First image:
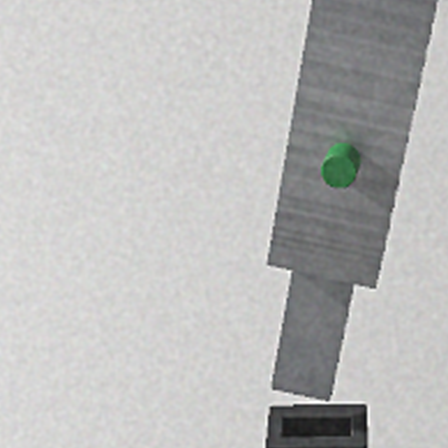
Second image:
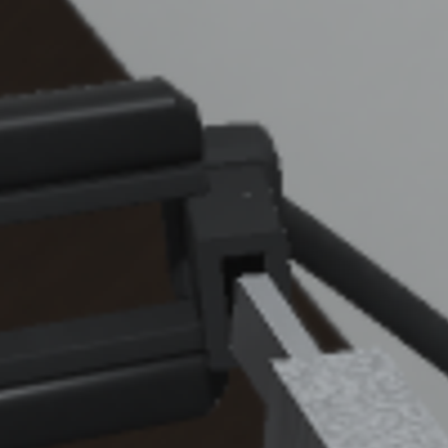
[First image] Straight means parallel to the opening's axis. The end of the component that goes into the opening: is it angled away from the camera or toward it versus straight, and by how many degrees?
Toward the camera, 12°

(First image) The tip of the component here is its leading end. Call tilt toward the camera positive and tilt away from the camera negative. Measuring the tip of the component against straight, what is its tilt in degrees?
+12°

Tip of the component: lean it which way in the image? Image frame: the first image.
Right

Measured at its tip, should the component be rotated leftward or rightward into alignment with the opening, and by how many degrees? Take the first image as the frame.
Rightward, 13°

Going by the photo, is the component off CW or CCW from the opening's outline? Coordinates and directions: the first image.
It's off 7° CW.

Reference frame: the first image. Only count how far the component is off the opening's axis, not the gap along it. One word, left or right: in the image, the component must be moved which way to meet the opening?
right

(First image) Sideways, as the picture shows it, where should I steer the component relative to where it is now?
Further right

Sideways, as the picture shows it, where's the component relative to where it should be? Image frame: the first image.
Too far left
